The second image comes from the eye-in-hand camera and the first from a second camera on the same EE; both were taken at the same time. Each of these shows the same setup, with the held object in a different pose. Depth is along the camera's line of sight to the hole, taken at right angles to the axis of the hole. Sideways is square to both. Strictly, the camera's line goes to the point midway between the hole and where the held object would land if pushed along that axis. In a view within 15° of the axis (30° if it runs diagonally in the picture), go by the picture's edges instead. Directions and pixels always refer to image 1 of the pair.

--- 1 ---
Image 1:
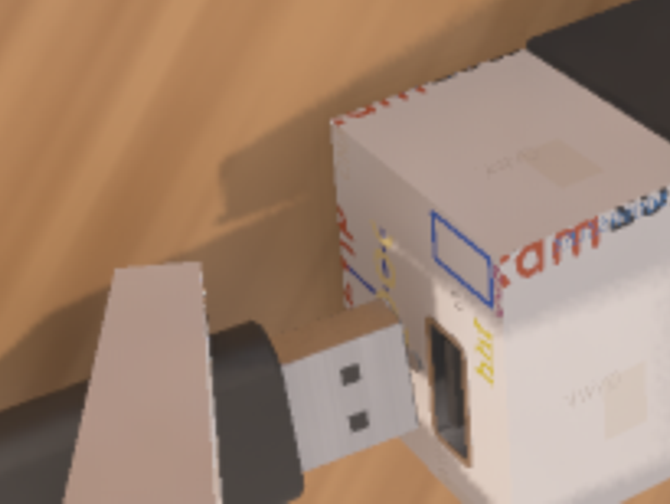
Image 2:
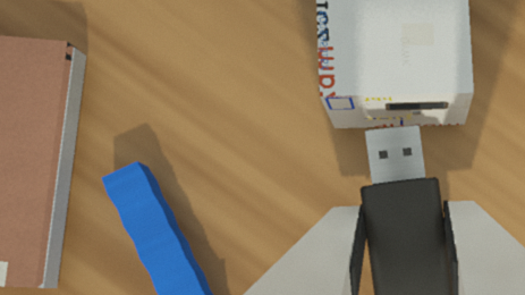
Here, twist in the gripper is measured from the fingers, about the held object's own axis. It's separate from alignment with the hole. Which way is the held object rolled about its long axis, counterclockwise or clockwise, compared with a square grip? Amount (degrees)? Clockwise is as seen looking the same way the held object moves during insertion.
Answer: clockwise, 0.4°

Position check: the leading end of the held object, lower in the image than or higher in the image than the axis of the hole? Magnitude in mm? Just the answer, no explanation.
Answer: higher, 4 mm

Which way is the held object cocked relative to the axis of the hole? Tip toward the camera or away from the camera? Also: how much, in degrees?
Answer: toward, 10.4°

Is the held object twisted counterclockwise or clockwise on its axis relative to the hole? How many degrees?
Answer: counterclockwise, 0.6°
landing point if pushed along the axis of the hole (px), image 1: [447, 342]

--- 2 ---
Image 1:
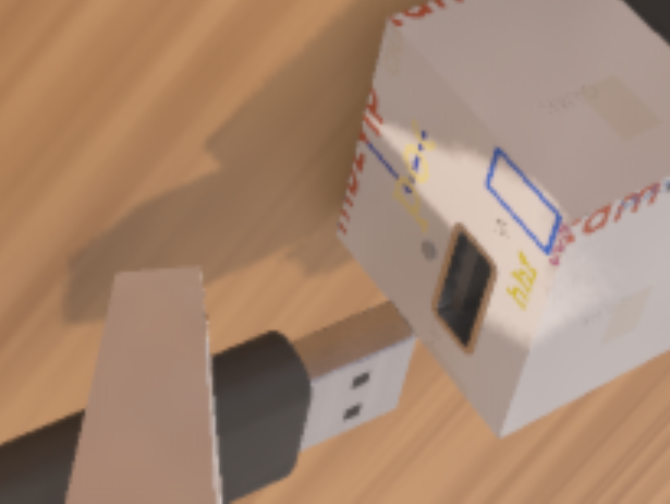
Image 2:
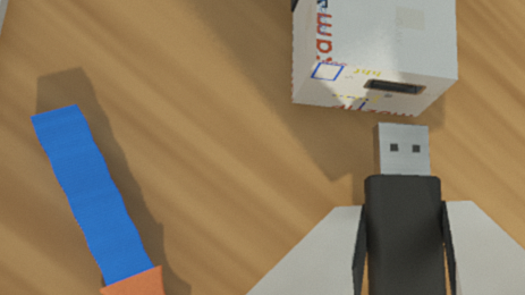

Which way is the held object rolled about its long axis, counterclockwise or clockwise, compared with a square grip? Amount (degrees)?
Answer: clockwise, 23.0°

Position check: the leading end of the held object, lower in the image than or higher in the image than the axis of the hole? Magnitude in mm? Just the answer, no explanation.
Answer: lower, 3 mm

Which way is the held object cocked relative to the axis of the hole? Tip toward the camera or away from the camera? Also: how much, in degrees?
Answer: toward, 4.1°

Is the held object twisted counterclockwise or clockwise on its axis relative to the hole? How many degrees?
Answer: clockwise, 2.5°
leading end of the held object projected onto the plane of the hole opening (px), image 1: [480, 312]

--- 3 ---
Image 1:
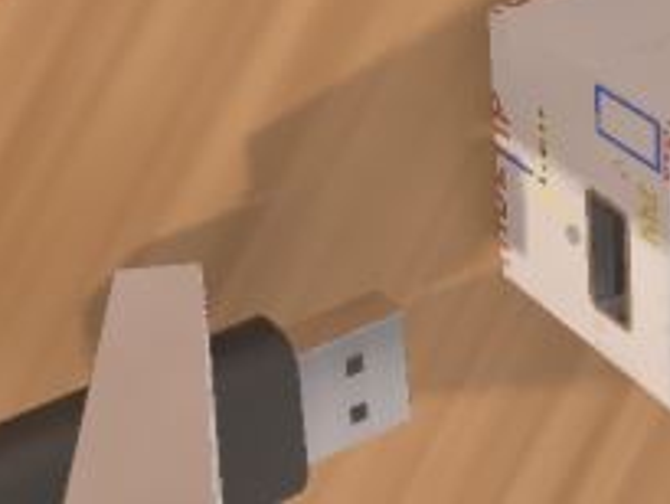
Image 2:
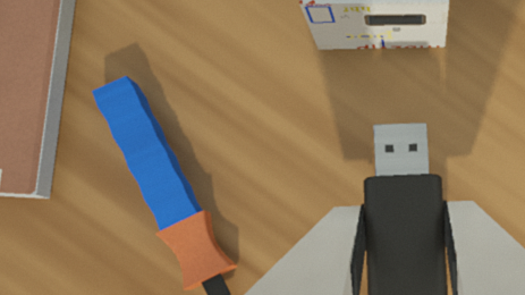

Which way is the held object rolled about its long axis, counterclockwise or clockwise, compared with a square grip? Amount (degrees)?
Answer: 0.0°

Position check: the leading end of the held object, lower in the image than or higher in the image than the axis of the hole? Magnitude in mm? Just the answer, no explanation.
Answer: 0 mm

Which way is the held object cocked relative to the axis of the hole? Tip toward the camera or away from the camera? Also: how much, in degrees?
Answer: 0.0°

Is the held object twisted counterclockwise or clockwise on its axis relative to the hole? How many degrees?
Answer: 0.0°
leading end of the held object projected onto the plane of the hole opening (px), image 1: [609, 259]

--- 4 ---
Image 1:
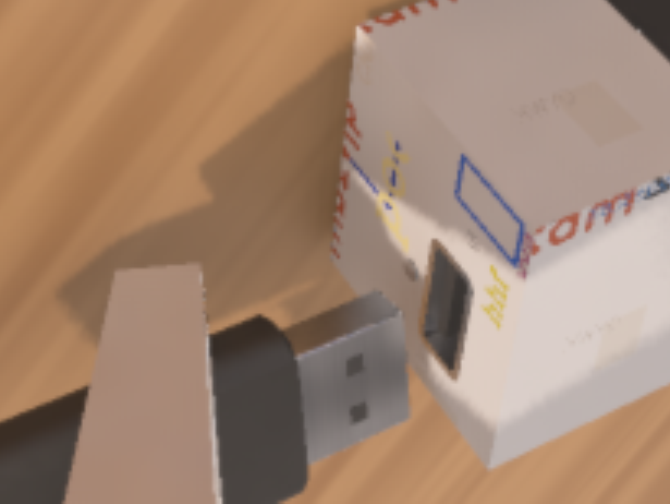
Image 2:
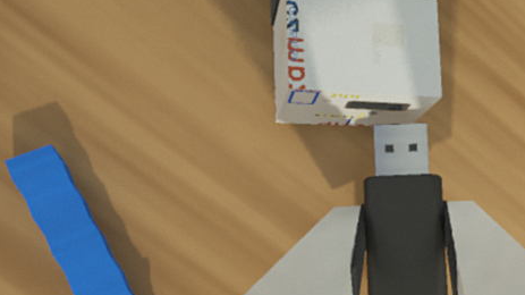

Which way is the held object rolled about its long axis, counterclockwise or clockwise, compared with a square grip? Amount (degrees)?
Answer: 0.0°

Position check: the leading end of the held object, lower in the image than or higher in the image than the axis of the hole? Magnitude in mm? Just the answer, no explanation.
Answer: lower, 2 mm

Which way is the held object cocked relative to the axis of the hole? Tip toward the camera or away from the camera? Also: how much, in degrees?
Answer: 0.0°

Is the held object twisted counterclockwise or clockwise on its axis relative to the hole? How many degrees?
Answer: counterclockwise, 16.6°
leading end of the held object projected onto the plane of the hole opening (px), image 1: [430, 338]

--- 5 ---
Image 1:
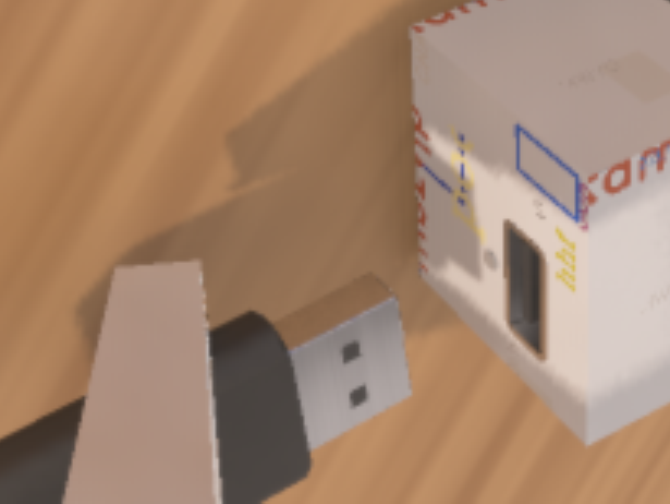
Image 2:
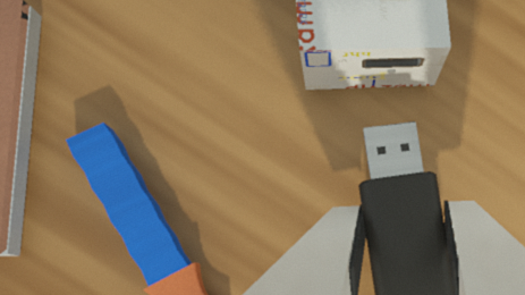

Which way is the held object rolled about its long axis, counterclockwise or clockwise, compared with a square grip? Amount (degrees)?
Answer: clockwise, 2.9°

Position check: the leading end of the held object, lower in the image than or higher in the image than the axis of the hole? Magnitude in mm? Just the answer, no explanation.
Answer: higher, 2 mm

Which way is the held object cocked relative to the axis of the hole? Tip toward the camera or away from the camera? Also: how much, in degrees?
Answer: toward, 2.6°

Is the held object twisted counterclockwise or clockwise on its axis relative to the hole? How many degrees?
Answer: counterclockwise, 3.7°
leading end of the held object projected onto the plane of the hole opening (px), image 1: [522, 271]
